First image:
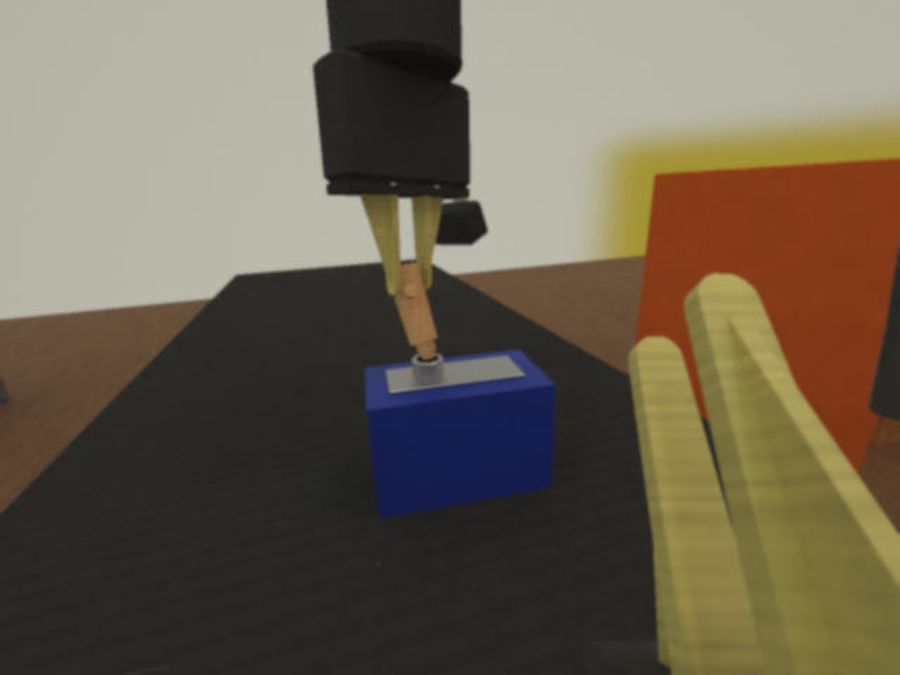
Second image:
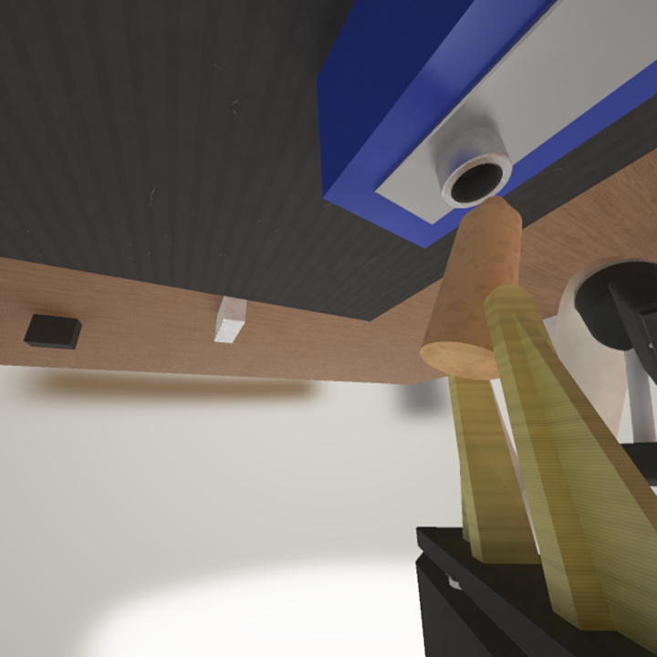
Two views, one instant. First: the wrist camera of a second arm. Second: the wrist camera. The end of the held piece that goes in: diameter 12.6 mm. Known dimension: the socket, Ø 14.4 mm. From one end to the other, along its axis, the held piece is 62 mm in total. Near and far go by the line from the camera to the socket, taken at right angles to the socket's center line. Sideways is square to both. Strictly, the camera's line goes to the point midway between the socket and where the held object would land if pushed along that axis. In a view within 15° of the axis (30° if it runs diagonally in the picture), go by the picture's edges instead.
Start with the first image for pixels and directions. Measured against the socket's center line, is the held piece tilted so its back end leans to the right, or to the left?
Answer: Left
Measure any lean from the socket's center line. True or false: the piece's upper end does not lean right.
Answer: true
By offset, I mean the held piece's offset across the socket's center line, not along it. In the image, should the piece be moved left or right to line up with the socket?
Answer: Left
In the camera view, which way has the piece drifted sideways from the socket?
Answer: To the right
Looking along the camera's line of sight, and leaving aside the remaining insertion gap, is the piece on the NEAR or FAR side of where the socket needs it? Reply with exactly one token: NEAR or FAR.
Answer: NEAR
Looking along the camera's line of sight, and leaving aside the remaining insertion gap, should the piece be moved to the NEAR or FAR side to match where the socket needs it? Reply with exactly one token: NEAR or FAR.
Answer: FAR
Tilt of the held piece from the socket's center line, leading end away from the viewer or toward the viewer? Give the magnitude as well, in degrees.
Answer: Toward, 20°
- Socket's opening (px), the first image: (427, 358)
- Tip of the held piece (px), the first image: (429, 358)
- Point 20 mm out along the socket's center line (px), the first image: (425, 330)
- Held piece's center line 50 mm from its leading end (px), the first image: (407, 286)
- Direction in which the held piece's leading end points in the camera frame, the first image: [0.29, 0.96, 0.00]
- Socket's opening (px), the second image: (475, 184)
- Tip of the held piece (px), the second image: (493, 204)
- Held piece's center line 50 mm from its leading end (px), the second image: (469, 323)
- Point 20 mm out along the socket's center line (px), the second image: (491, 231)
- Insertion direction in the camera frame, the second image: [-0.05, -0.93, 0.36]
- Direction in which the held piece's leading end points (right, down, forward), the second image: [0.36, -0.85, 0.38]
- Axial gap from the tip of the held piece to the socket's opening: 3.7 mm
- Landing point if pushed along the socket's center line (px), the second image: (490, 196)
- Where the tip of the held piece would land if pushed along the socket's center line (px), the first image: (429, 363)
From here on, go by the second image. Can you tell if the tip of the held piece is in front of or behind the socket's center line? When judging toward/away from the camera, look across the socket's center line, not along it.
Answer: Behind
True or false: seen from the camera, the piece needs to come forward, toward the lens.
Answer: True
